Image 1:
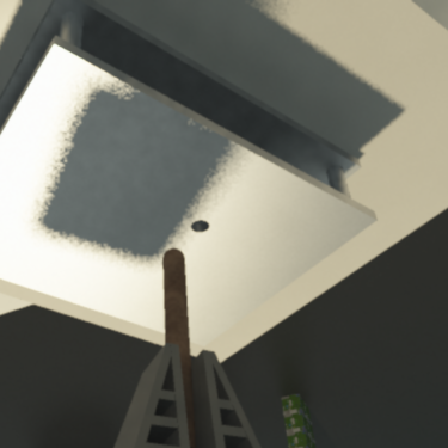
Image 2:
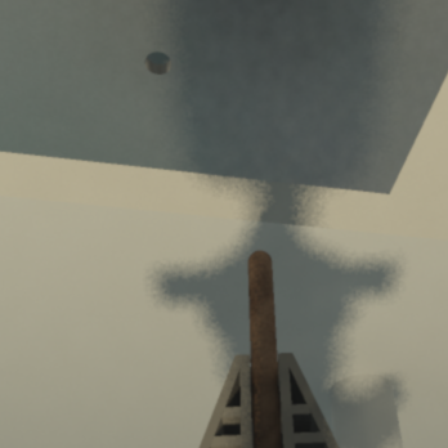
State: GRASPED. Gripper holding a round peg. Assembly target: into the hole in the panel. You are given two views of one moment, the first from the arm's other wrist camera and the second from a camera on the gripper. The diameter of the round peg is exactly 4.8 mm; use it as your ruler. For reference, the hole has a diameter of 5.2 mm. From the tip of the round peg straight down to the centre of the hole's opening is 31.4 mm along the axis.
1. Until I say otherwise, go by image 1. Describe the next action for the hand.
Move the round peg 7 mm right and 28 mm away from the camera. Then guide it straight in.
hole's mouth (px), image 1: [200, 226]
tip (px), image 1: [173, 250]
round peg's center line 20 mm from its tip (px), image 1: [176, 330]
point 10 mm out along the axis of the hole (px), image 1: [202, 254]
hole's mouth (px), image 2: [158, 63]
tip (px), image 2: [259, 253]
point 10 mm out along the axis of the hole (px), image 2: [155, 95]
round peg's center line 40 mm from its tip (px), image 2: [267, 443]
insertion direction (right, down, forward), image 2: [-0.03, -0.81, 0.58]
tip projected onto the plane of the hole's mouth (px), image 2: [254, 145]
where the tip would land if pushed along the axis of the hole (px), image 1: [169, 150]
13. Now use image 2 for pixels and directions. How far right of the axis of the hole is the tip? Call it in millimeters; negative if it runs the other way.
21
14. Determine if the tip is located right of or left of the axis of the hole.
right
